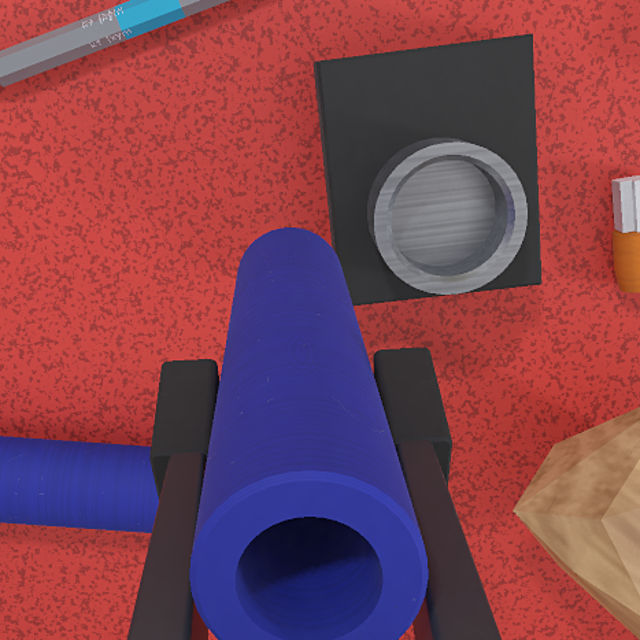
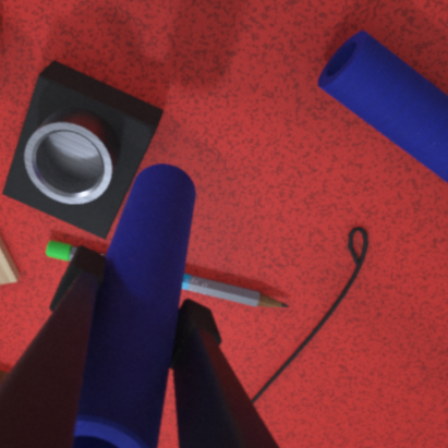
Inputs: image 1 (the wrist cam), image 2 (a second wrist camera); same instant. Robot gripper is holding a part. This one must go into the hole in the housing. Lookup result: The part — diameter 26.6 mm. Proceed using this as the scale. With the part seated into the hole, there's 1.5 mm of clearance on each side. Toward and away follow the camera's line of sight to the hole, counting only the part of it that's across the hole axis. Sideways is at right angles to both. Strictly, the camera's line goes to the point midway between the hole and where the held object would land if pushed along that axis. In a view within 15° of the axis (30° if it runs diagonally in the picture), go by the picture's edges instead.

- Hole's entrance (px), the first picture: (450, 220)
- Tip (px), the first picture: (289, 279)
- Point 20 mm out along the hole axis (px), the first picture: (467, 233)
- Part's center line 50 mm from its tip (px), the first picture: (294, 345)
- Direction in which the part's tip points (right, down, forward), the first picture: [0.01, -0.32, 0.95]
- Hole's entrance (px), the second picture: (67, 164)
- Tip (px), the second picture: (164, 192)
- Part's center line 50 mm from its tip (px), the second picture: (146, 259)
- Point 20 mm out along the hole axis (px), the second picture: (53, 187)
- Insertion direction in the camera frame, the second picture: [0.18, -0.51, 0.84]
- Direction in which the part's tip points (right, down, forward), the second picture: [0.16, -0.47, 0.87]
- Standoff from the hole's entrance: 4 mm
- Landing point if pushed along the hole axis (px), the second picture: (165, 187)
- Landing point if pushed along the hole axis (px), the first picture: (289, 275)
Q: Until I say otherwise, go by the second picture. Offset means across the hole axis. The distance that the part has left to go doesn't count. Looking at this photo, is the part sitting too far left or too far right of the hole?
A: It's sitting too far right.
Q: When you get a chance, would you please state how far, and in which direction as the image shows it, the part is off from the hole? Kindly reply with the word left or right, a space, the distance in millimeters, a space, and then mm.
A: right 42 mm
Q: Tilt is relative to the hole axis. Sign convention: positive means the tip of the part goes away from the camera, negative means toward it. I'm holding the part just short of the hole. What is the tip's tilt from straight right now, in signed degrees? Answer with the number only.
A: 2
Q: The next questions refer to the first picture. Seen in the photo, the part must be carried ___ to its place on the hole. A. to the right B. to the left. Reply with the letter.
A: A
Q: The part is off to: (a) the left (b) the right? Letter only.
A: a
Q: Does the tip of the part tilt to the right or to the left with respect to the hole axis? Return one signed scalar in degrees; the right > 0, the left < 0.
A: 0
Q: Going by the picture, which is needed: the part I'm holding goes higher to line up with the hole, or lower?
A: higher
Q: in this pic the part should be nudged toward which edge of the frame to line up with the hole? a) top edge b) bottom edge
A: a
